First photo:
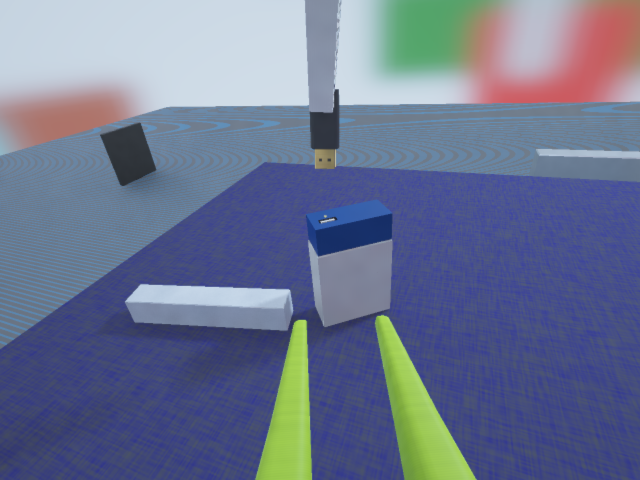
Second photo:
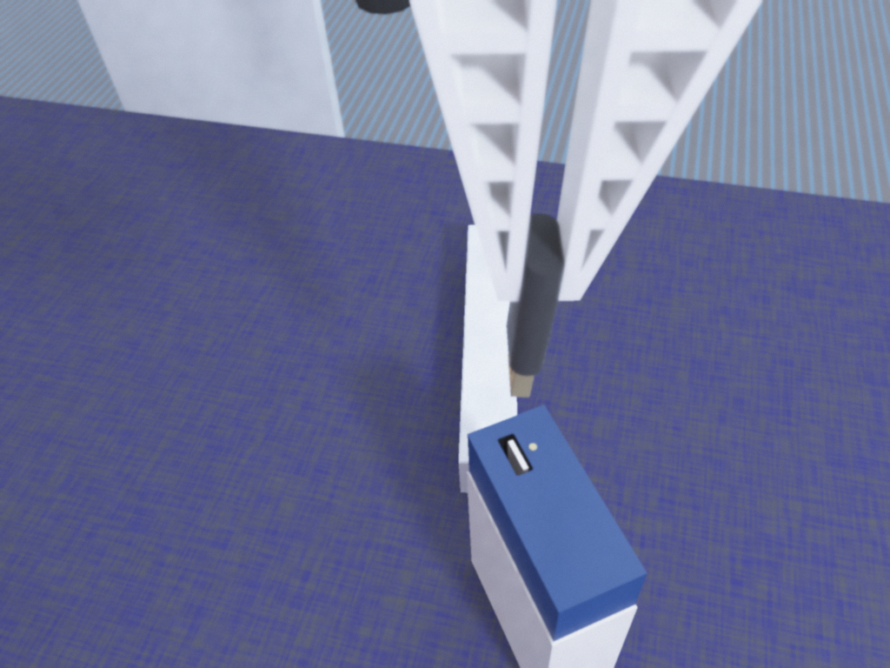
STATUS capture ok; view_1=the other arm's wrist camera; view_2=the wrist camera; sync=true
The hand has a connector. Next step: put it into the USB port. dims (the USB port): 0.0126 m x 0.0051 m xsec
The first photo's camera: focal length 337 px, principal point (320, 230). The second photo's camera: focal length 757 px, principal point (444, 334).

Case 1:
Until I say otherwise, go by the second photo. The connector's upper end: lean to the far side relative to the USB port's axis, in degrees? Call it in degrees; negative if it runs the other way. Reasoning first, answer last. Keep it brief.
If it were straight, the connector would be seen about 37° from end-on
It's seen about 35° from end-on
Its upper end leans 37 - 35 = 2° to the near side, so its lower end points to the far side
Answer: -2
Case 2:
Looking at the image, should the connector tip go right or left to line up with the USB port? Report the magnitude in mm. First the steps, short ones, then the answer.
Lower end at (518, 376), USB port at (515, 454)
Gap along the axis ≈ 36.3 mm
Pushed straight in, it lands at (514, 456)
Its miss has a component of 0.1 px left
Scale that way ≈ 3.71 px/mm
Offset = 0.1 / 3.71 = 0.0 mm
Answer: 0.0 mm
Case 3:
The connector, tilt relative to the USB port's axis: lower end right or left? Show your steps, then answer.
Lower end at (518, 376)
30 mm back along its center line: (533, 292)
If it were straight, that would be at (521, 287)
The difference has a component of 12.3 px right
At about 4.95 px/mm, that's 12.3 / 4.95 = 2.5 mm
Its upper end leans asin(2.5 / 30) = 5° that way, so its lower end points left
Answer: left
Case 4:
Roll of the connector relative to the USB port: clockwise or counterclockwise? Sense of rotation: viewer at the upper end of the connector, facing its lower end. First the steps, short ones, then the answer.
Across its lower end, its midline runs from (508, 375) to (527, 376)
Matched to the USB port, that would run from (509, 378) to (526, 373)
So it's rolled about 22° clockwise
Answer: clockwise
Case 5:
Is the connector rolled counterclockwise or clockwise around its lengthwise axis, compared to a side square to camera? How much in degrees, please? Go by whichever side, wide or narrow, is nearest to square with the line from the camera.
counterclockwise, 13 degrees
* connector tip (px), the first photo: (325, 168)
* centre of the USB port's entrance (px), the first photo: (327, 220)
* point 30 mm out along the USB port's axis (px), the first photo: (324, 177)
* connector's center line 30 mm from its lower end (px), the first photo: (324, 116)
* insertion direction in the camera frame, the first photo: [0.08, 0.86, 0.51]
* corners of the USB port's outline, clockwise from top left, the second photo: (496, 439), (513, 432), (534, 469), (516, 476)
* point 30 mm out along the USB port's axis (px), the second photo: (517, 389)
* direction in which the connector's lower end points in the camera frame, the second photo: [-0.03, 0.60, 0.80]
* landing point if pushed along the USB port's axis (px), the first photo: (329, 220)
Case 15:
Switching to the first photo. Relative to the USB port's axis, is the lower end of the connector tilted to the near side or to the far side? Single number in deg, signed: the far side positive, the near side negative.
-4
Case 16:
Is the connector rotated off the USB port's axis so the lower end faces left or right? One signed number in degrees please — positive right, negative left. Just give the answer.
-3
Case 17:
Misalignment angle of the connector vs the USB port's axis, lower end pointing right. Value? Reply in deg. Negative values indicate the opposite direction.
-3
